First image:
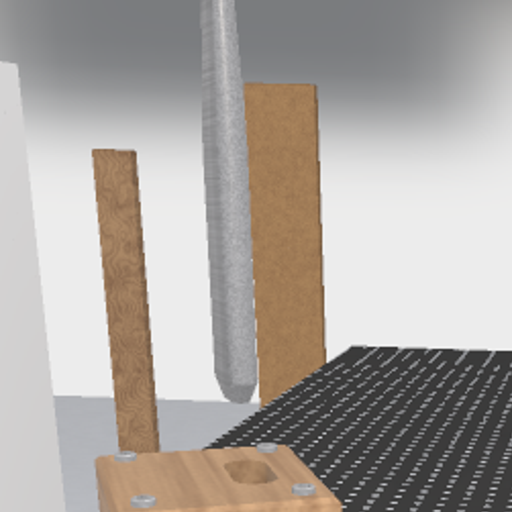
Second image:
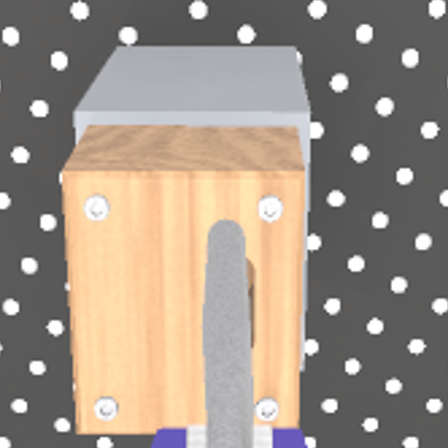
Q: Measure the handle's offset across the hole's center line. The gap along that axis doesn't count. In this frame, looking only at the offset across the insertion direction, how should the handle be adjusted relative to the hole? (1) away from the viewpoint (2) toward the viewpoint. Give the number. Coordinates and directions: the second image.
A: 1

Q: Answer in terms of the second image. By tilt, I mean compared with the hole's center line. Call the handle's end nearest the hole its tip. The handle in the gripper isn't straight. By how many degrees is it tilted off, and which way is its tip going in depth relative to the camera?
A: 2.0°, tip away from the camera

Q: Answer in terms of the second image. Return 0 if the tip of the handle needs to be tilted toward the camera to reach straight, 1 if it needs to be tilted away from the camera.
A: 0

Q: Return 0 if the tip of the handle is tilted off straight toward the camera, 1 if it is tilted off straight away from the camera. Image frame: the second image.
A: 1

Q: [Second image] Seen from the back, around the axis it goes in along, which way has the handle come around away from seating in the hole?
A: Counterclockwise

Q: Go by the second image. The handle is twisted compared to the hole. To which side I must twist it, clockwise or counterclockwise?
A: Clockwise
